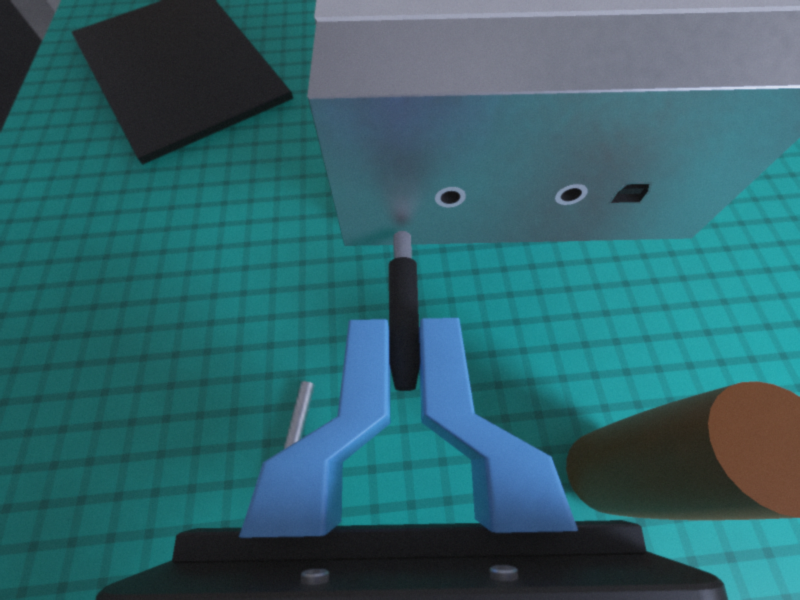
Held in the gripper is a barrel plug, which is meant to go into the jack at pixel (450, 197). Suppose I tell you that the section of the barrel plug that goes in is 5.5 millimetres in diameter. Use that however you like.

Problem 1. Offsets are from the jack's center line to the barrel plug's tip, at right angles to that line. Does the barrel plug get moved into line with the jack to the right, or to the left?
right

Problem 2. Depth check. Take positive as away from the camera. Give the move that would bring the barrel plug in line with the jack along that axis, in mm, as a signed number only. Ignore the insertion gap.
-13

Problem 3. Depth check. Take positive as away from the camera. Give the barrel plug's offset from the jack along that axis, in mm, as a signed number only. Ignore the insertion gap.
+13
